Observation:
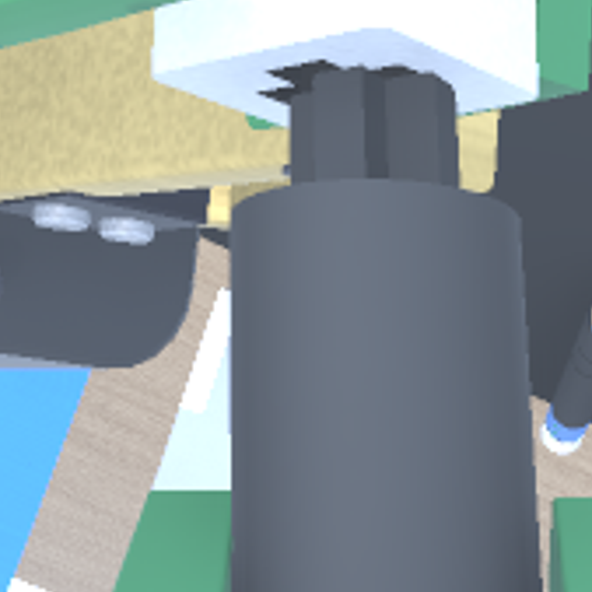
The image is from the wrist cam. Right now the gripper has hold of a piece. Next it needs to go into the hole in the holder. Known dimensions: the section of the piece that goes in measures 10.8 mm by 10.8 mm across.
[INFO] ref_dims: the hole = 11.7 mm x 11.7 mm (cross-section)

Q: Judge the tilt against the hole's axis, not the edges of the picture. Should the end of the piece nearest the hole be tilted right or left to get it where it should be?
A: right
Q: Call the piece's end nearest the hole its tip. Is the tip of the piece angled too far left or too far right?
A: Too far left
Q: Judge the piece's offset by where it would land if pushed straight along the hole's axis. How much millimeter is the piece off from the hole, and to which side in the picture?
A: 1.7 mm to the right
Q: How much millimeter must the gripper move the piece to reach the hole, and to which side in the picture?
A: 1.7 mm to the left
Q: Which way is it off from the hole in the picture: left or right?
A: Right
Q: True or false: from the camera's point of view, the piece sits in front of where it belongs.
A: True
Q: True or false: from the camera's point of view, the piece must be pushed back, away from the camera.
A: True
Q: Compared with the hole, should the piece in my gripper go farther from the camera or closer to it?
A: It should go farther from the camera.
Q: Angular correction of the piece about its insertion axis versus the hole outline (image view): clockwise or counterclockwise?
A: counterclockwise
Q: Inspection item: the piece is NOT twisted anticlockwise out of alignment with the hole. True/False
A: True
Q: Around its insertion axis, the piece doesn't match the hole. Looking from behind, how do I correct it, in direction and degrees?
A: Counter-clockwise by 11.0°
